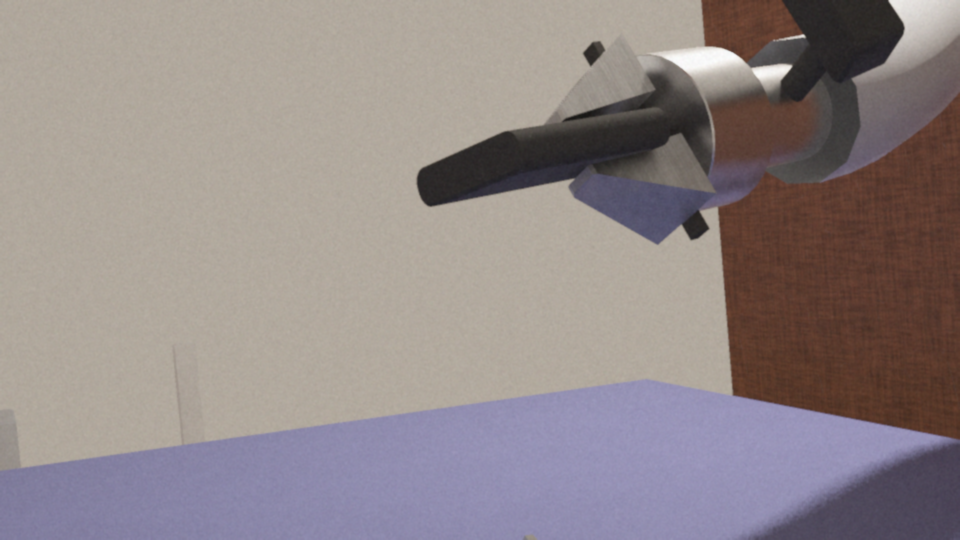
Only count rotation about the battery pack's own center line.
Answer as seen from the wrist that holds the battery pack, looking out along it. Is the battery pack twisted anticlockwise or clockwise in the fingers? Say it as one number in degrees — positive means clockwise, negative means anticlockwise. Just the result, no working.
-19
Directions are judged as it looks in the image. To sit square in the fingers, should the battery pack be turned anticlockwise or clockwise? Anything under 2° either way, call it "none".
Anticlockwise
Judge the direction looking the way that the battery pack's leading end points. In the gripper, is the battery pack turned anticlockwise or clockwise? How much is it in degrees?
Anticlockwise, 19°
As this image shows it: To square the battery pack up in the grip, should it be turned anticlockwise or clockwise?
Anticlockwise
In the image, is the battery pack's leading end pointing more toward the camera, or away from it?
Toward
